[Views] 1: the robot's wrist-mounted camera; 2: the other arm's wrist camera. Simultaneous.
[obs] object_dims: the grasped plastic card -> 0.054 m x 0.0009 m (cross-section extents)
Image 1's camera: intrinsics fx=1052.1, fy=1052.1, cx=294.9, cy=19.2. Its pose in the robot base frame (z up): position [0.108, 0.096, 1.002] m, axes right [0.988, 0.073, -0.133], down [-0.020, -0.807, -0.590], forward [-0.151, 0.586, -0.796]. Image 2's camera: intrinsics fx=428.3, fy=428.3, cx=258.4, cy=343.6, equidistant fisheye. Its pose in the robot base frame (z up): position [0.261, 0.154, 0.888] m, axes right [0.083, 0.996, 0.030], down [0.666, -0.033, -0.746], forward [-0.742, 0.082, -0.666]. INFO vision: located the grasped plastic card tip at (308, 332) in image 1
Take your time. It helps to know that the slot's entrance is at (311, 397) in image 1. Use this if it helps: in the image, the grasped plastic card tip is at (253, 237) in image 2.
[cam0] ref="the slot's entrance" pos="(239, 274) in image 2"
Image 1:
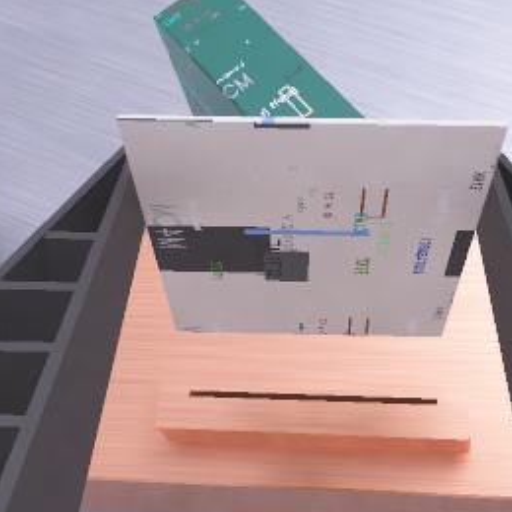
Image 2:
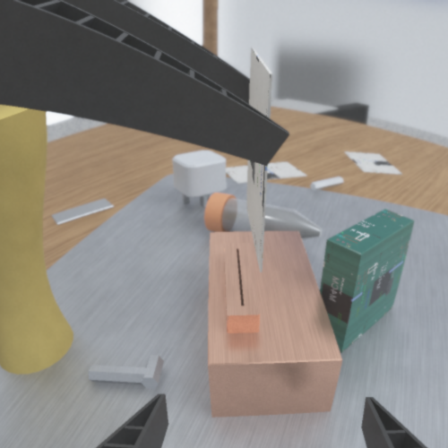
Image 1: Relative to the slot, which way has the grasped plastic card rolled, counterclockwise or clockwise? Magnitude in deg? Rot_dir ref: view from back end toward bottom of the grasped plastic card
3 degrees counterclockwise
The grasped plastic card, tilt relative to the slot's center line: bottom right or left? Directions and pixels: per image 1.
Left
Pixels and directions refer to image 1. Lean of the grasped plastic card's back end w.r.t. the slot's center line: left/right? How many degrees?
7 degrees right
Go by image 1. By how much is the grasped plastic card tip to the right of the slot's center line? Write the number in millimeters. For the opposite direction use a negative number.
4.3
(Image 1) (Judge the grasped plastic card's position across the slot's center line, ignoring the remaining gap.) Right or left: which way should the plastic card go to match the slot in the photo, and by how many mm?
Left, 4.3 mm
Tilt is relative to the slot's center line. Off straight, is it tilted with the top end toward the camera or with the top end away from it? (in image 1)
Top toward
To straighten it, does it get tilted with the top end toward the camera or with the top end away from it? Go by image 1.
Top away
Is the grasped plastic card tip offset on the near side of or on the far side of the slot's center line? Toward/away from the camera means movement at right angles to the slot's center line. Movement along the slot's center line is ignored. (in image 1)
Far side
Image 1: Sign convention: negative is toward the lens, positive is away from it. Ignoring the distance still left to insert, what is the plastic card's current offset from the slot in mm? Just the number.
5.1
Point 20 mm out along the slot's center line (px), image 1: (299, 367)
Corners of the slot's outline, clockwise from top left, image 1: (194, 390), (432, 398), (432, 404), (193, 396)
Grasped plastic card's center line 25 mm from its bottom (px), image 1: (309, 286)
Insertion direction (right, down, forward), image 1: [0.13, 0.59, 0.80]
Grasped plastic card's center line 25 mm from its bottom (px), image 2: (255, 192)
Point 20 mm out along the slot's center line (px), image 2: (240, 240)
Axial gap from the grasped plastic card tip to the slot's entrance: 22.4 mm
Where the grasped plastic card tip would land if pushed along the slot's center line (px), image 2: (252, 276)
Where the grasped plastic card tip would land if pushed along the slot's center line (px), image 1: (321, 368)
